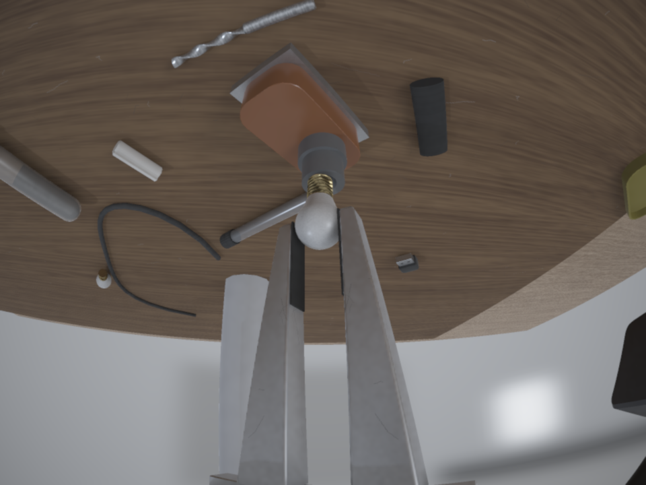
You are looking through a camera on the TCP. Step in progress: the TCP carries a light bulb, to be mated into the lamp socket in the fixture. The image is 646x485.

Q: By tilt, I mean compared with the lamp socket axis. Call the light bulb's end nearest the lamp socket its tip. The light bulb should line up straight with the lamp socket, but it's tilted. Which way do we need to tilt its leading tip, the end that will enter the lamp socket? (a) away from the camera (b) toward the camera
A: b

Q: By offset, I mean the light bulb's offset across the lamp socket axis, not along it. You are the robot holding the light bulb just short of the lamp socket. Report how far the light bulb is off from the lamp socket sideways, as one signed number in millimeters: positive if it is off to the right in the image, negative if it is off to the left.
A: -1.5 mm

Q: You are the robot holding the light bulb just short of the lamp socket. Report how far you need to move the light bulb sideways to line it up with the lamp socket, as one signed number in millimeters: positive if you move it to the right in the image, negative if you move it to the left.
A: +1.5 mm

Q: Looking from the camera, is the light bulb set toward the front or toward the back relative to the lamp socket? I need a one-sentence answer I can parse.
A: It is set toward the front.

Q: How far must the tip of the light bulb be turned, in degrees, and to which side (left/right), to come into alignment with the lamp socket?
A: 2 degrees, left

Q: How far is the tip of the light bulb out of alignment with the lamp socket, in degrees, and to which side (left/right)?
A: 2 degrees, right

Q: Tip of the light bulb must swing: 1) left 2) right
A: 1
